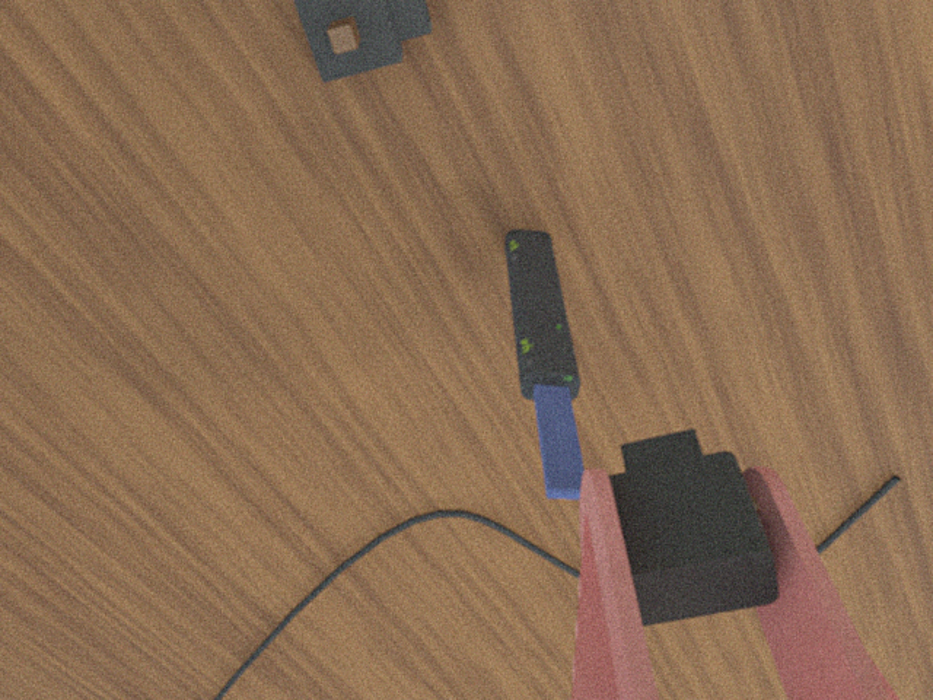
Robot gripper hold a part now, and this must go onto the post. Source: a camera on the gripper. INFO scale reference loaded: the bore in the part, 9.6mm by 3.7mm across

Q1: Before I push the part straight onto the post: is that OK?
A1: Not yet. Swing the part's back end 2° right and 2° farther from the camera, pivoting on its leading end. Roll it 24° clockwise, as seen from its back end. Shift the part 20.4 mm left and 19.0 mm farther from the camera. Then guide it straight on.

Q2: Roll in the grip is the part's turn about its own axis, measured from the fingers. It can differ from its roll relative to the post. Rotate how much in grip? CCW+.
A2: -18°

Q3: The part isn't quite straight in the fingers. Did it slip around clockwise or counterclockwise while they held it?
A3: It slipped around counterclockwise, 18 degrees.

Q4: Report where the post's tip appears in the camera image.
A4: (567, 496)

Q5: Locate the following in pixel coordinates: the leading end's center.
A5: (660, 451)

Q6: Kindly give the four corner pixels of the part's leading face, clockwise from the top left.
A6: (619, 443), (694, 426), (701, 459), (628, 474)

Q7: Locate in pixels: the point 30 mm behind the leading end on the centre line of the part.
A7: (692, 575)

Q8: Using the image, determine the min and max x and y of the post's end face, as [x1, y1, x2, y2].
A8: [547, 491, 587, 501]

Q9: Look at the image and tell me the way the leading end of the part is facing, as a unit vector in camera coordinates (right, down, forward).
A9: [0.03, -0.57, 0.82]

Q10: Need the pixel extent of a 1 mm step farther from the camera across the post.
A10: 3.2

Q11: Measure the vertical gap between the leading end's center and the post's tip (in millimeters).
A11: 11.1 mm

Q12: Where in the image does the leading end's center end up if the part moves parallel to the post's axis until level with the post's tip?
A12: (649, 413)

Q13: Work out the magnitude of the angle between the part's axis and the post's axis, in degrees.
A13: 3°
